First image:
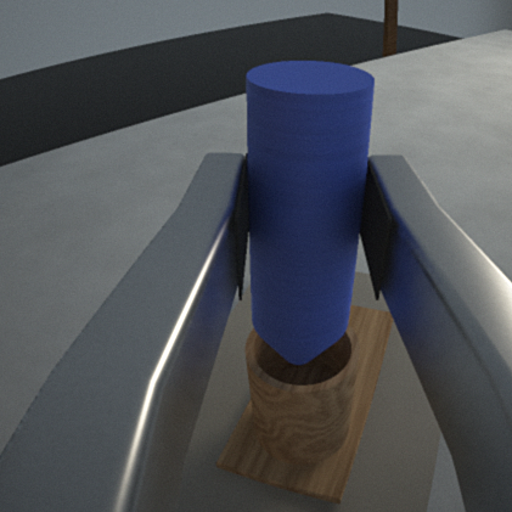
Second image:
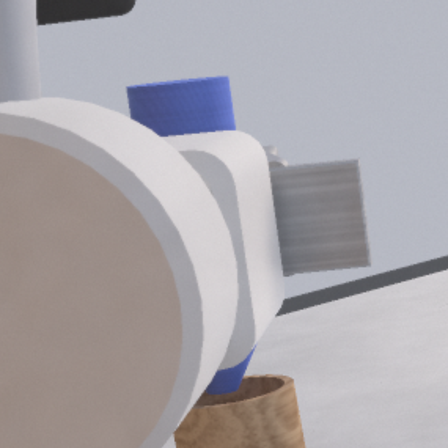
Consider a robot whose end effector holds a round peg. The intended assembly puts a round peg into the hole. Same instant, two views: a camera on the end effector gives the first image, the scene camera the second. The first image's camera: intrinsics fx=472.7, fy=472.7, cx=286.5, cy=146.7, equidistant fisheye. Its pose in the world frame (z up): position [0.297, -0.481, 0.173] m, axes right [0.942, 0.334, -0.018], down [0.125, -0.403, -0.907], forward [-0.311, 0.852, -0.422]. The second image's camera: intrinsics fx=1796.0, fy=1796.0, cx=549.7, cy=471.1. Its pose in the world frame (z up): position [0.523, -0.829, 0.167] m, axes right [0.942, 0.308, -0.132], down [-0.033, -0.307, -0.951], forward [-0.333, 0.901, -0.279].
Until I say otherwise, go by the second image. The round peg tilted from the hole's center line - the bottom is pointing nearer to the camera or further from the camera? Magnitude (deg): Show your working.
If it were straight, the round peg would be seen about 78° from end-on
It's seen about 79° from end-on
Its back end leans 79 - 78 = 1° further from the camera, so its bottom points nearer to the camera
Answer: nearer, 1°
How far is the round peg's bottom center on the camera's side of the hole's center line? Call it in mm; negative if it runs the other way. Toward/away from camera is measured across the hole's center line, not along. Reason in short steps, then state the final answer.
The second image: bottom at (222,391), hole at (230,391)
The first image: bottom at (298,354), hole at (302,346)
Let g be the gap along the axis, d the offset away from the second image's camera, and s the offset to the right in the second image
s ≈ -2.2 mm
In the second image it looks 0.4 mm out along the axis: 0.98 g + 0.21 d = 0.4
In the first image it looks -2.4 mm out along the axis: 0.65 g + 0.74 d + 0.16 s = -2.4
Solving: g = 1.2 mm, d = -3.9 mm
Answer: 3.9
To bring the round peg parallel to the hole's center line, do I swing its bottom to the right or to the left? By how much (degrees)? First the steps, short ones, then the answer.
Bottom at (222,391)
50 mm back along its center line: (197,215)
If it were straight, that would be at (189,216)
The difference has a component of 7.4 px to the right
At about 3.66 px/mm, that's 7.4 / 3.66 = 2.0 mm
Its back end leans asin(2.0 / 50) = 2° that way, so its bottom points to the left
Answer: right, 2°
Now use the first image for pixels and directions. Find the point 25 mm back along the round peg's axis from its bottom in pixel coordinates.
(301,295)
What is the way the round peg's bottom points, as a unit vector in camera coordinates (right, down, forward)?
[-0.02, 0.92, 0.40]
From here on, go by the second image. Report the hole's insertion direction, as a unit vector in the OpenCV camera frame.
[0.13, 0.95, 0.28]
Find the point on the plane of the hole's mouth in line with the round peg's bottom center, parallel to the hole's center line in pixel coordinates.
(223,395)
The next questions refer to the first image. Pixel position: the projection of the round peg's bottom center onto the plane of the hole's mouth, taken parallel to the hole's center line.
(298,356)
